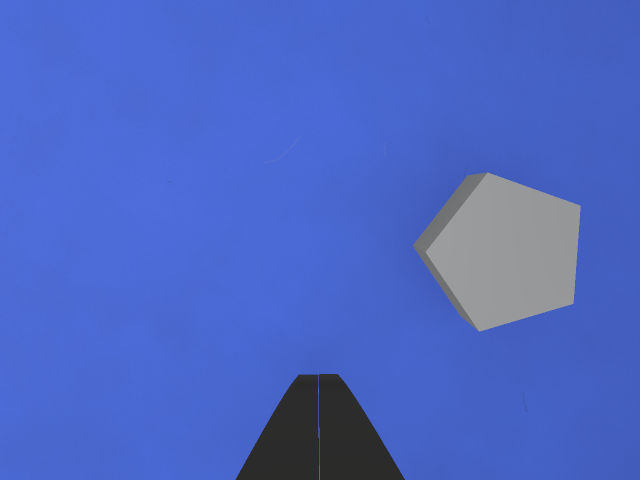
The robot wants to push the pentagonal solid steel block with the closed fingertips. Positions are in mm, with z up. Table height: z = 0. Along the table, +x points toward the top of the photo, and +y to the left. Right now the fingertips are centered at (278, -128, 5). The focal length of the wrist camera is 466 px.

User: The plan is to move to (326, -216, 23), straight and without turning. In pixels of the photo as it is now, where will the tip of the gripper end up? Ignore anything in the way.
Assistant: (602, 259)

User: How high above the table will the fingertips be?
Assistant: 23 mm

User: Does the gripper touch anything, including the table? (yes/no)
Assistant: yes

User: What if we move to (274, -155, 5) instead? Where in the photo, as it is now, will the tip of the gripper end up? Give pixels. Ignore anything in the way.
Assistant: (392, 395)

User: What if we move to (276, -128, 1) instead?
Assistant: (318, 387)
